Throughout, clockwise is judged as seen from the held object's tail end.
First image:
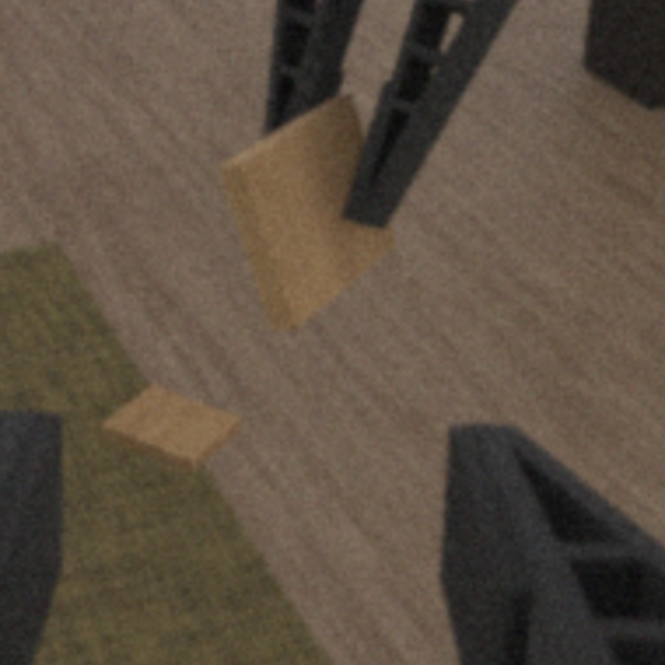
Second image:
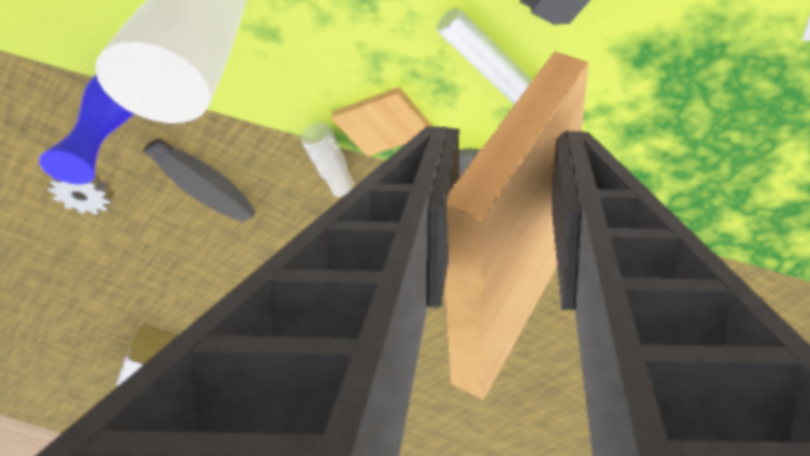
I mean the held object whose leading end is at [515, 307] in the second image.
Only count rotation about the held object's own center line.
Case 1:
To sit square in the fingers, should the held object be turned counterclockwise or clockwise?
counterclockwise
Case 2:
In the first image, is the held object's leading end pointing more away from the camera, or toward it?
toward
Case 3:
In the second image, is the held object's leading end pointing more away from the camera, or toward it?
away
